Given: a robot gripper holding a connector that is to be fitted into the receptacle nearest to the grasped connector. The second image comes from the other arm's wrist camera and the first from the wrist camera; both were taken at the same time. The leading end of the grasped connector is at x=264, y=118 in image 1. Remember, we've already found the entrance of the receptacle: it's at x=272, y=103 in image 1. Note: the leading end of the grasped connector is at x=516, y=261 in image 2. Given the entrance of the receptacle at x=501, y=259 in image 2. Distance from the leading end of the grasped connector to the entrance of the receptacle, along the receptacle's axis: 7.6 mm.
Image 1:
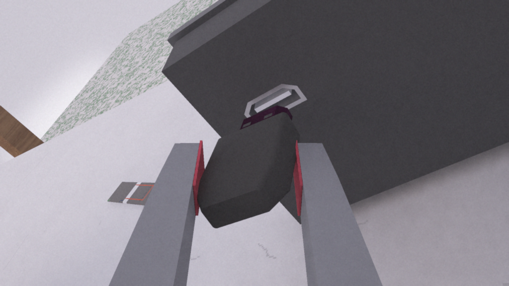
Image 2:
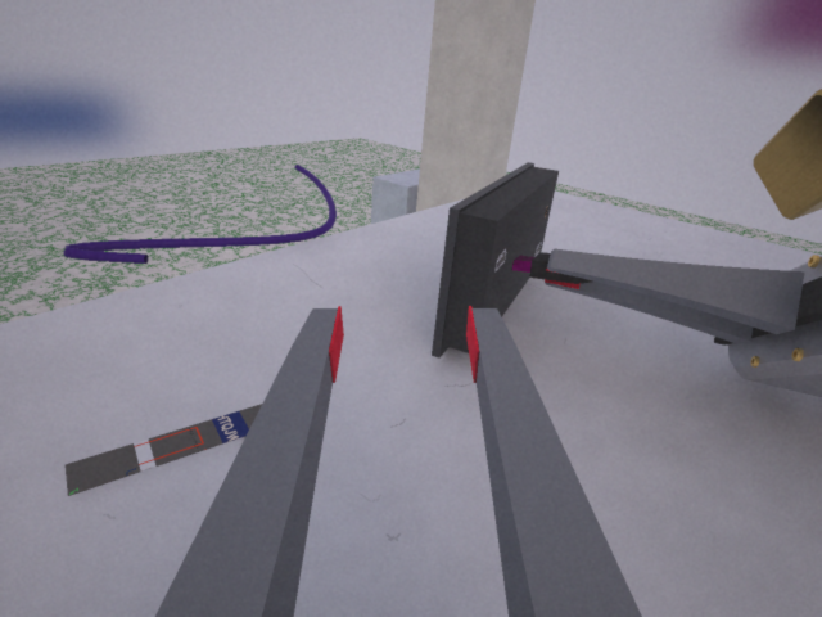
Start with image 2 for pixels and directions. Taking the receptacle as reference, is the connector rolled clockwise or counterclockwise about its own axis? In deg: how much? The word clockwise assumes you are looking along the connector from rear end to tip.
Clockwise, 5°

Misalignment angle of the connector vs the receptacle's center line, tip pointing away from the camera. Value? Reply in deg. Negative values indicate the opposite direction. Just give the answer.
4

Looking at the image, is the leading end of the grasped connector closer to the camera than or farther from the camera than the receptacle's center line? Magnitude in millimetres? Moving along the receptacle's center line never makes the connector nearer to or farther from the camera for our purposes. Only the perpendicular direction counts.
Closer, 1.4 mm

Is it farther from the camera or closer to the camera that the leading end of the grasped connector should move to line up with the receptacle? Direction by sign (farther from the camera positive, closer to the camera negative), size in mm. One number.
1.4

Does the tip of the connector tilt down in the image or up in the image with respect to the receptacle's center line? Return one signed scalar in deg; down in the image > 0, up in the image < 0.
6

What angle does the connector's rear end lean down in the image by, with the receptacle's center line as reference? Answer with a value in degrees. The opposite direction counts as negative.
-6
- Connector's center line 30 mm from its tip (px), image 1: x=240, y=192
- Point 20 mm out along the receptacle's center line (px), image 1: x=266, y=150
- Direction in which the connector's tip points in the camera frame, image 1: [0.18, -0.54, 0.82]
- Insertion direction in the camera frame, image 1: [0.09, -0.62, 0.78]
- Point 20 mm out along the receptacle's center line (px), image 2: x=542, y=269
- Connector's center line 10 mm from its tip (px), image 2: x=537, y=264
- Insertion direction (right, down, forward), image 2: [-0.90, -0.27, 0.35]
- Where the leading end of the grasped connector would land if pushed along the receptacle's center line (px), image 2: x=500, y=258
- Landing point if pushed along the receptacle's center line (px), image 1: x=266, y=102

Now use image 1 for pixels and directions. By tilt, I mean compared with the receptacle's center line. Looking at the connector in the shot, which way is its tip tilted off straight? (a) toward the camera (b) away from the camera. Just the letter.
b
